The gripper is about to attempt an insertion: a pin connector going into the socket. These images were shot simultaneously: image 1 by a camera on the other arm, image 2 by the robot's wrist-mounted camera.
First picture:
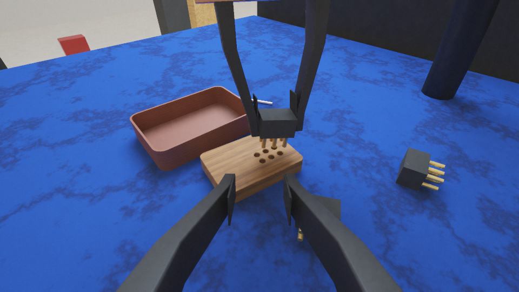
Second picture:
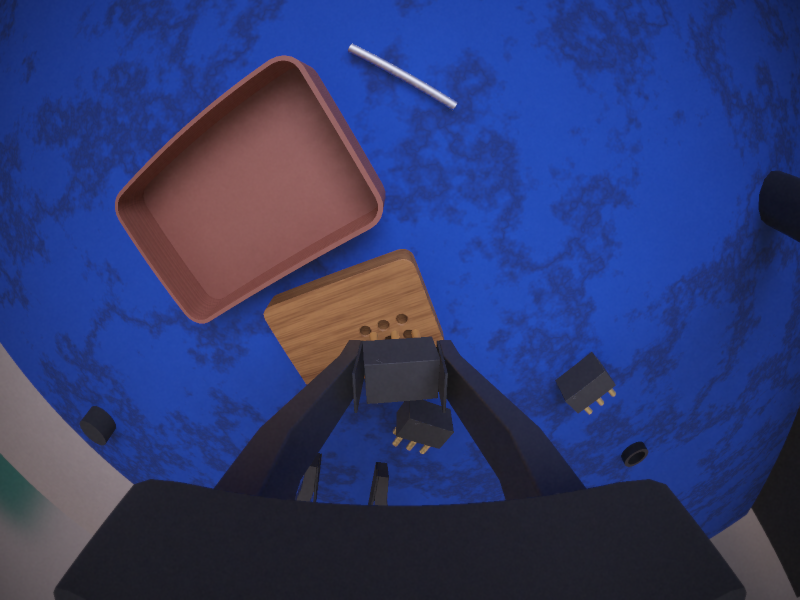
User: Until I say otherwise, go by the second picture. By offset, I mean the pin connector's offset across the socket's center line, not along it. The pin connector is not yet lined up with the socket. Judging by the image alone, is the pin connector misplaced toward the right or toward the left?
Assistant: Toward the right

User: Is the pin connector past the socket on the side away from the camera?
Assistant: No

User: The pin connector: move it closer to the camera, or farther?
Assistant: Farther

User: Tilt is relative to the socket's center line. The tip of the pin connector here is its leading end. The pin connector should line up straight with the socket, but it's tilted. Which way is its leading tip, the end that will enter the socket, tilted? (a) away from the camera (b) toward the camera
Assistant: a

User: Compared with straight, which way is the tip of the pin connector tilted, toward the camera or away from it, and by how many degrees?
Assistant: Away from the camera, 3°

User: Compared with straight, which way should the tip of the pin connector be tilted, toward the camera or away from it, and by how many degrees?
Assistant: Toward the camera, 3°

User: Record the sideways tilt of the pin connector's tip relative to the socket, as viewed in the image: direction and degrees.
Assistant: Left, 7°

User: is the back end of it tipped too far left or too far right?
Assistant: right

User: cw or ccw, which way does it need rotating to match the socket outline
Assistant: ccw

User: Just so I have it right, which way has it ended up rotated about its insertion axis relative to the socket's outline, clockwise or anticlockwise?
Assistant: Clockwise

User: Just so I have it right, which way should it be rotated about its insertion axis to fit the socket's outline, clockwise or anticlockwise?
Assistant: Anticlockwise
